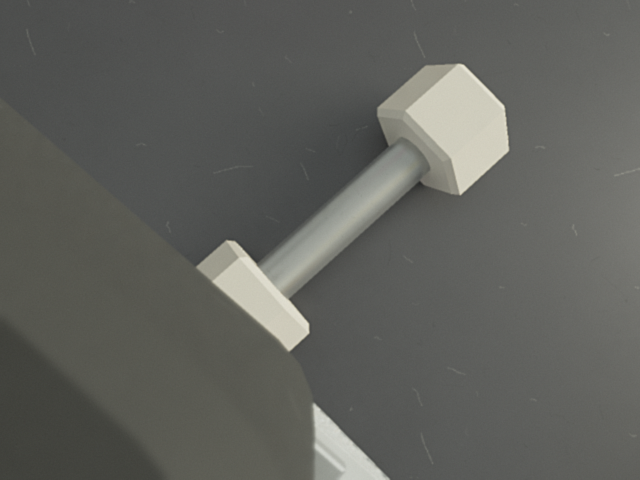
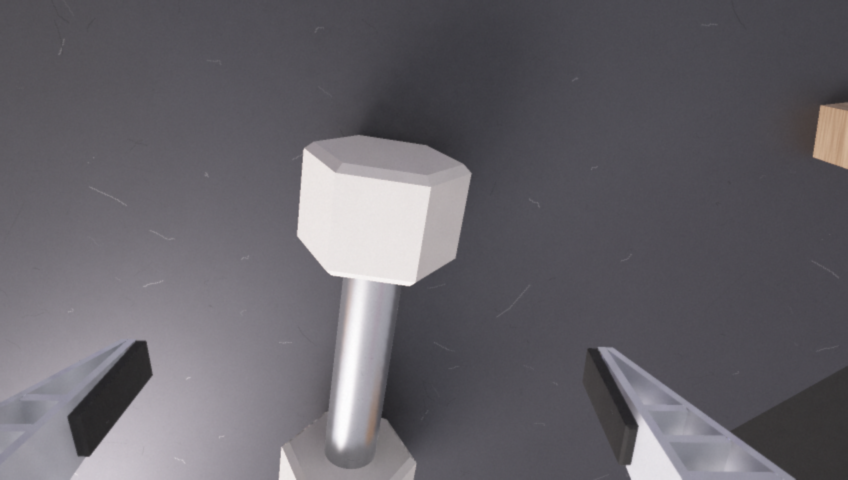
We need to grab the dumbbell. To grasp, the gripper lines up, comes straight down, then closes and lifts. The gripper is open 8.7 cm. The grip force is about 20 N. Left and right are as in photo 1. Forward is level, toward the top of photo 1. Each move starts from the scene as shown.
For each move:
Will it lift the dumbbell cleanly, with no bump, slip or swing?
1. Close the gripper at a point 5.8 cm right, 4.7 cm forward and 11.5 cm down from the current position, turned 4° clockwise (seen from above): Yes
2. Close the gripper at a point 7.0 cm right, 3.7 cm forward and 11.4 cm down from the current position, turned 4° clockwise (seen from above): Yes
